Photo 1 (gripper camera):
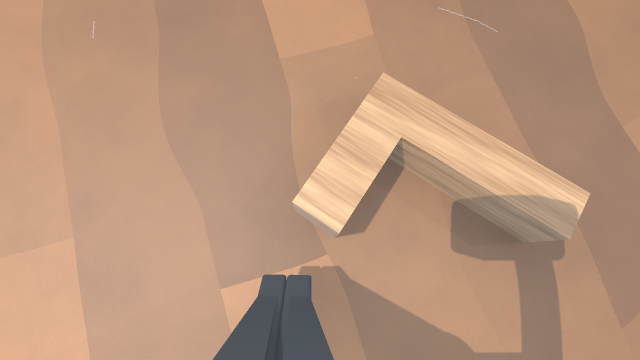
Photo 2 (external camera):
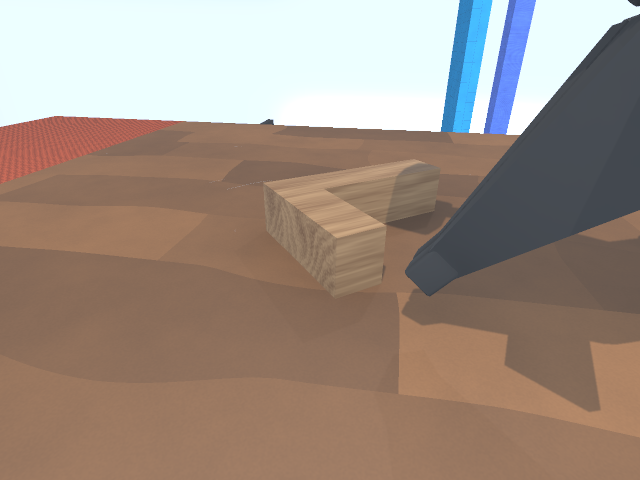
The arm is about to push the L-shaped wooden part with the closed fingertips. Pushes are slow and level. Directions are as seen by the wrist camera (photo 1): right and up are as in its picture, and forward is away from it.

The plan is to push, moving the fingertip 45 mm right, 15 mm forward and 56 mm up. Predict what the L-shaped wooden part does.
It slides, and turns clockwise by about 25° (seen from above).
